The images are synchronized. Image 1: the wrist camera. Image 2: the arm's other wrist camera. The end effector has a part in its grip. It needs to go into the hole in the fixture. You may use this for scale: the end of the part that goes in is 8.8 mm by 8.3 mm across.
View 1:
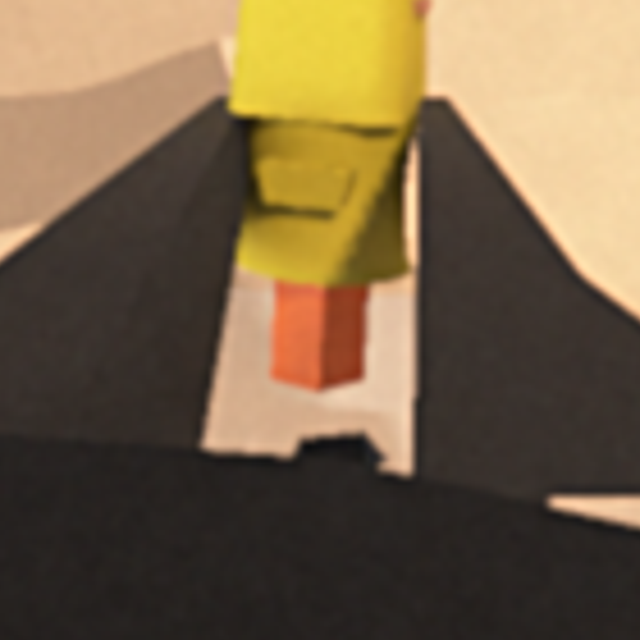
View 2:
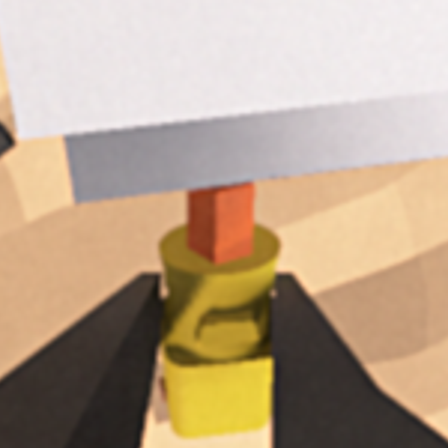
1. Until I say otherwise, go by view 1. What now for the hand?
Swing the part's rear end 7° left and 7° towards the camera, pivoting on its tip. Move the part 0.10 cm right and 0.15 cm towards the camera. Then guide it straight in.
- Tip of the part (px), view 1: [317, 375]
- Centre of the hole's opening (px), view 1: [334, 456]
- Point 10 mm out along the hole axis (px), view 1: [327, 360]
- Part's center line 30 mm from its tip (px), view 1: [333, 59]
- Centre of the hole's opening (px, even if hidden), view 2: [207, 120]
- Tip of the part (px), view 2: [222, 174]
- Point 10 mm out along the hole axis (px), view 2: [213, 195]
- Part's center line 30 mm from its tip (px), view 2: [217, 353]
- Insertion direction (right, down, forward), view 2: [-0.05, -0.89, -0.45]
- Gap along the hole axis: 0.78 cm
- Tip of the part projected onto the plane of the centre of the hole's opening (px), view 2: [217, 116]
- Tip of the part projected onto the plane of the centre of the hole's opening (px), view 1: [323, 449]
